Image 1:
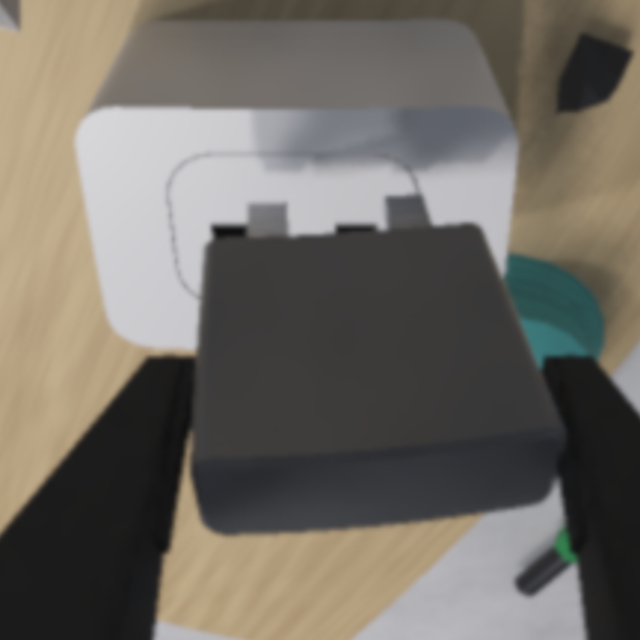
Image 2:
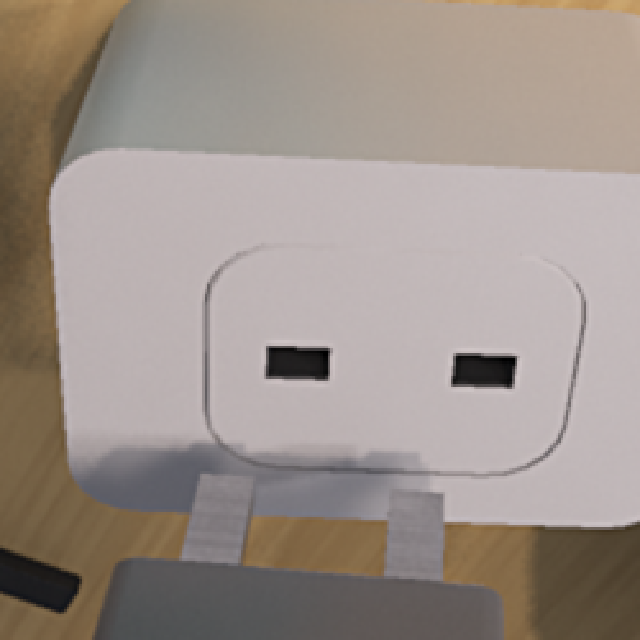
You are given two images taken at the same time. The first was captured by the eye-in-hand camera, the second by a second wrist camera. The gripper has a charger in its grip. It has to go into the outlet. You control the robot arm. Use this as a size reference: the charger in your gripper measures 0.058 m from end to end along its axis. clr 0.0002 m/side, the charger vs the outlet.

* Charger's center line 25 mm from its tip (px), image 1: [351, 307]
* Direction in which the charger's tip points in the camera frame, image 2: [0.05, -0.48, 0.88]
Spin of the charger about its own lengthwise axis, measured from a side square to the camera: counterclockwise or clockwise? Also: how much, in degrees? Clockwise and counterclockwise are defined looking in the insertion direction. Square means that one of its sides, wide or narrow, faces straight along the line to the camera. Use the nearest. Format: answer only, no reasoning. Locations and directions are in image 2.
Counterclockwise, 3°
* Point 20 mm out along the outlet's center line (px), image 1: [291, 309]
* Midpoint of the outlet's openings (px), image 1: [294, 236]
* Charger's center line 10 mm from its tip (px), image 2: [313, 564]
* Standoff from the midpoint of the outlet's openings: 8.3 mm
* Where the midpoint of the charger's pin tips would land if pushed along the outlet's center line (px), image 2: [324, 438]
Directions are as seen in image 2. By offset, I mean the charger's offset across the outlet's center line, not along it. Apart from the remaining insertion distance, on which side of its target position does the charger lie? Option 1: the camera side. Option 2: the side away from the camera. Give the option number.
2
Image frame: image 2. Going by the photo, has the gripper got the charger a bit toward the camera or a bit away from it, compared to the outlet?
A bit away from the camera, 11.7 mm.
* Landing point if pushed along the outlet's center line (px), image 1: [334, 180]
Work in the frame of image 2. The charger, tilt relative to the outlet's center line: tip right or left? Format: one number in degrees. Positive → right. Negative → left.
+4
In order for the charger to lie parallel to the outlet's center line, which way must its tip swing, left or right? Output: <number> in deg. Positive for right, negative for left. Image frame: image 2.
-4
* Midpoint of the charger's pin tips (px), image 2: [322, 492]
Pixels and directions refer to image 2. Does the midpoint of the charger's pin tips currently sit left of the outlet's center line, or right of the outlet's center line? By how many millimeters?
Left, 7.8 mm
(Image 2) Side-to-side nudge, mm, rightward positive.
7.8 mm
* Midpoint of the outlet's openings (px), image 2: [391, 367]
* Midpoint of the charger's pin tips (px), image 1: [335, 207]
